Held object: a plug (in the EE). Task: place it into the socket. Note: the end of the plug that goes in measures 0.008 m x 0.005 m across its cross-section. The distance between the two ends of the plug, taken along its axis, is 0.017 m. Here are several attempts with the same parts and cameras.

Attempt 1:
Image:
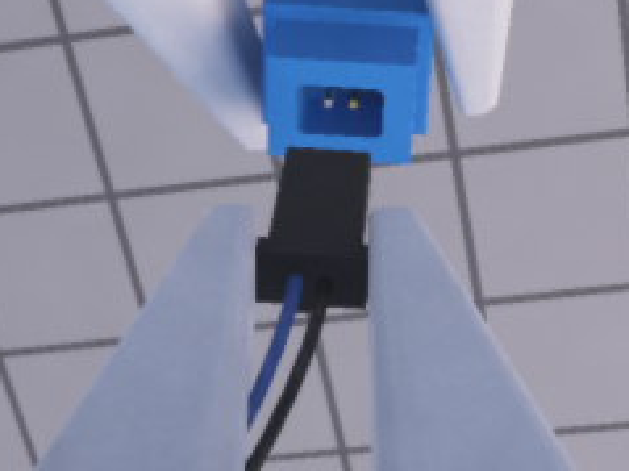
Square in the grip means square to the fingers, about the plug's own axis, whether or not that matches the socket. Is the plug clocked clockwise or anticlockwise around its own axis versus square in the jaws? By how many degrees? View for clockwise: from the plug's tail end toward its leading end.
Clockwise, 0.1°
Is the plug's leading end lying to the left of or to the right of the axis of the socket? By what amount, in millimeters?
Left, 0.2 mm
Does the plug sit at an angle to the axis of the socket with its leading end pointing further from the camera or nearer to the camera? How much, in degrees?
0.0°
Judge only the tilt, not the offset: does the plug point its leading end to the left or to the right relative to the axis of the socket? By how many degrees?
0.0°
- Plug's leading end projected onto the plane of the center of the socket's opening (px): (337, 111)
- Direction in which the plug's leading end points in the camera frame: [0.09, -0.57, 0.82]

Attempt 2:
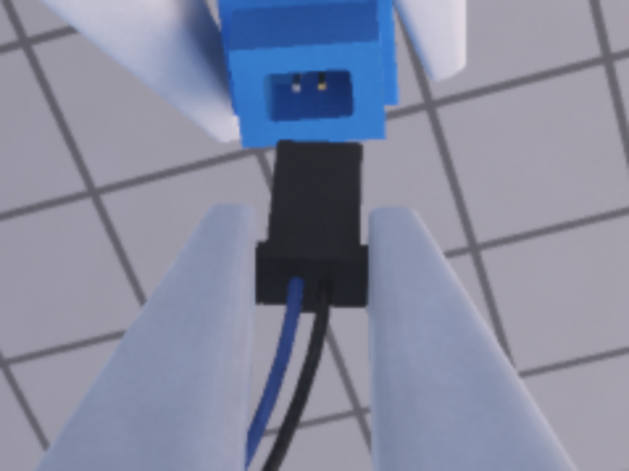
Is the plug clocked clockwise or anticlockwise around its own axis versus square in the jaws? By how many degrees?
0.0°
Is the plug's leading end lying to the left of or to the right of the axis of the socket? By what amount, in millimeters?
Right, 1.1 mm
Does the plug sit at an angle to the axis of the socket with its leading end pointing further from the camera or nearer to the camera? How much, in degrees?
Nearer, 2.0°
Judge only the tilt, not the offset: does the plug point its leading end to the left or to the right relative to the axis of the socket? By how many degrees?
Right, 1.9°
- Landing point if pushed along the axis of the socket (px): (320, 101)
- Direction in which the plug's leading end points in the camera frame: [0.03, -0.63, 0.77]

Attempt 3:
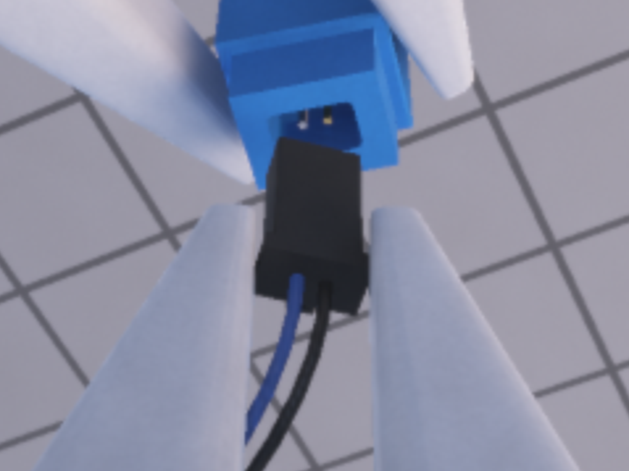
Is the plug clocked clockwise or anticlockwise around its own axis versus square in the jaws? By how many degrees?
Clockwise, 14.7°
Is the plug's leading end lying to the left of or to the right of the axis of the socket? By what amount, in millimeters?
Left, 0.1 mm
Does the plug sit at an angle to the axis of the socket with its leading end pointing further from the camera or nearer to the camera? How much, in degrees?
0.0°
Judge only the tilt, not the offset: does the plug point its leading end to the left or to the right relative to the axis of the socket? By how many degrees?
0.0°
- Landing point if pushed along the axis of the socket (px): (314, 116)
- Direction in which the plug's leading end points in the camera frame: [0.00, -0.61, 0.80]

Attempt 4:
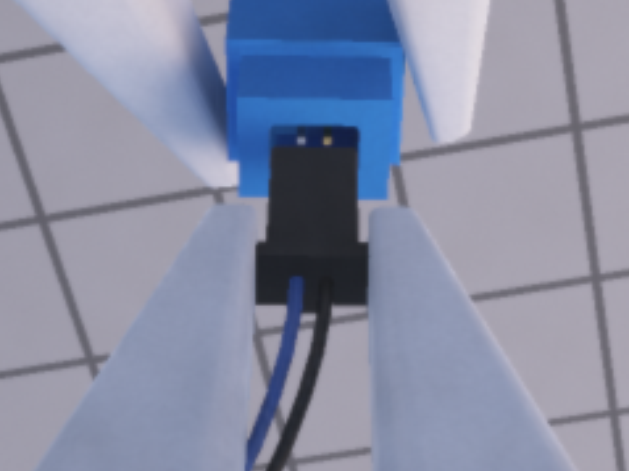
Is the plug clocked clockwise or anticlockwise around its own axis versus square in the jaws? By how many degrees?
0.0°
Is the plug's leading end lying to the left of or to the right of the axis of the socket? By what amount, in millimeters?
0.0 mm
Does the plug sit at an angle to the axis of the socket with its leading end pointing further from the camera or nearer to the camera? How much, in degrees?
0.0°
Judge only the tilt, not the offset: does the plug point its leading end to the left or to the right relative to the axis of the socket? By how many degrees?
0.0°
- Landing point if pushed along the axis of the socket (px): (314, 147)
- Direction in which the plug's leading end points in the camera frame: [0.00, -0.59, 0.81]

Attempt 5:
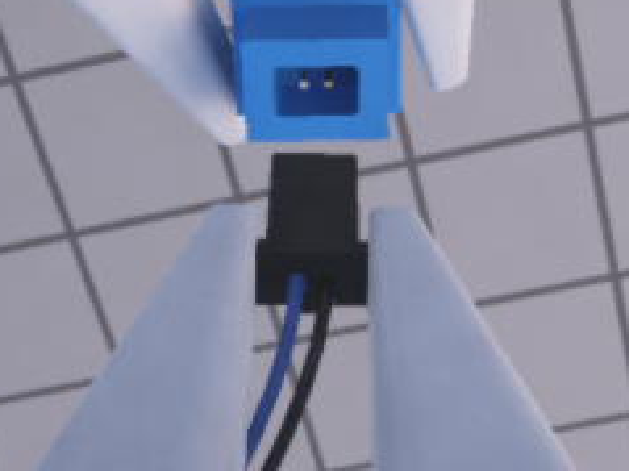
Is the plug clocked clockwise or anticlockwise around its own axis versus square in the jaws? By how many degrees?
0.0°
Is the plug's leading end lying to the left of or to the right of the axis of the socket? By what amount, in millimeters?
0.0 mm
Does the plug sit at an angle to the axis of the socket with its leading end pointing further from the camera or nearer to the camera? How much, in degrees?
0.0°
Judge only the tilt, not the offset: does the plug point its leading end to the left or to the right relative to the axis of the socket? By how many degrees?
0.0°
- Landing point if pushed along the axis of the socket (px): (315, 107)
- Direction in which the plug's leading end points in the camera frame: [0.00, -0.54, 0.84]

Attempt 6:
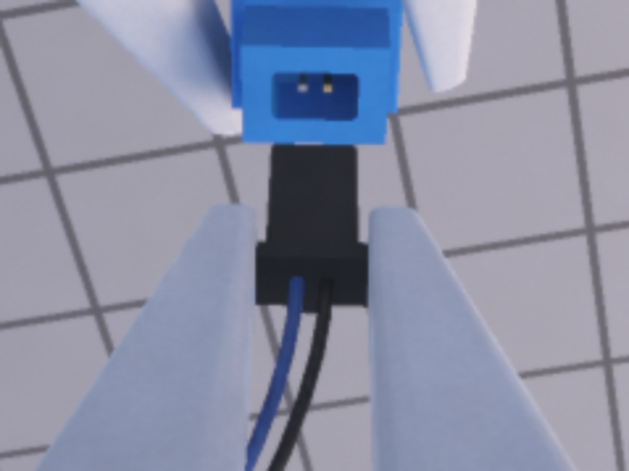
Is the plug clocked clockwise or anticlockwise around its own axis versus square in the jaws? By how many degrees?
0.0°
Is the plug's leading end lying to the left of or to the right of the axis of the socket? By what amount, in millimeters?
0.0 mm
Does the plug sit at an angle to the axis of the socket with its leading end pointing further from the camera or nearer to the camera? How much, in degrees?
0.0°
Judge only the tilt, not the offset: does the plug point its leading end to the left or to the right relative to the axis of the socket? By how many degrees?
0.0°
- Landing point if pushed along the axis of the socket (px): (314, 96)
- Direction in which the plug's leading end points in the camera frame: [0.00, -0.61, 0.80]

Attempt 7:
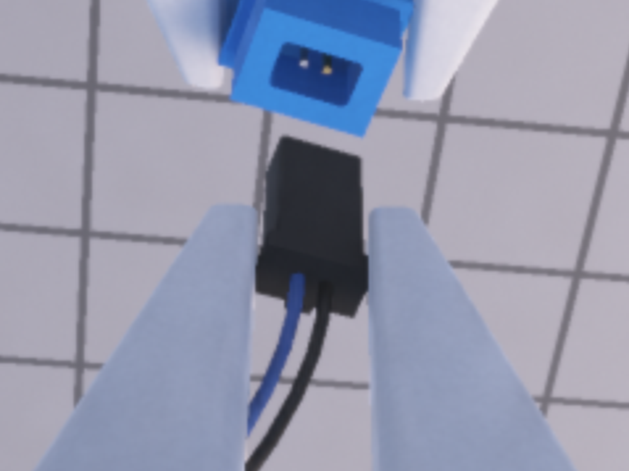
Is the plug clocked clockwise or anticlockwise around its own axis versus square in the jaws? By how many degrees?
Clockwise, 18.2°
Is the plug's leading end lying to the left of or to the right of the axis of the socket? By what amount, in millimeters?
0.0 mm
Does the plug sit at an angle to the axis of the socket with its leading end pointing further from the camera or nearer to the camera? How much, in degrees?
0.0°
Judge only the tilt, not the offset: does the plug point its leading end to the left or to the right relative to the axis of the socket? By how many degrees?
0.0°
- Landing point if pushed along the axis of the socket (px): (315, 73)
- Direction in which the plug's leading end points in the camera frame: [0.00, -0.61, 0.80]

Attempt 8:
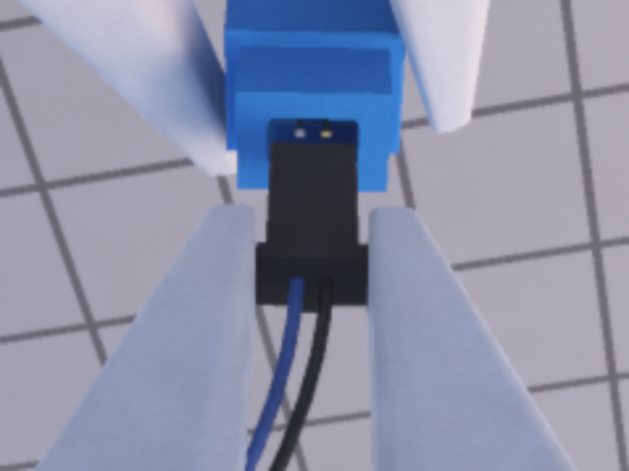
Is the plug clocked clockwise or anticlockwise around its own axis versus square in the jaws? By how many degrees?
0.0°
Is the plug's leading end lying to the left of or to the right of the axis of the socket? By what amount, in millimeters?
0.0 mm
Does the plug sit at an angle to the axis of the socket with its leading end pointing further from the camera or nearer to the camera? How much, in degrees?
Further, 0.2°
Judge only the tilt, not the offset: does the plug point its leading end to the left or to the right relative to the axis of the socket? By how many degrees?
Left, 0.2°
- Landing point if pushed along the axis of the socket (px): (313, 143)
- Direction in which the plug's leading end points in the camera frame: [-0.01, -0.62, 0.79]
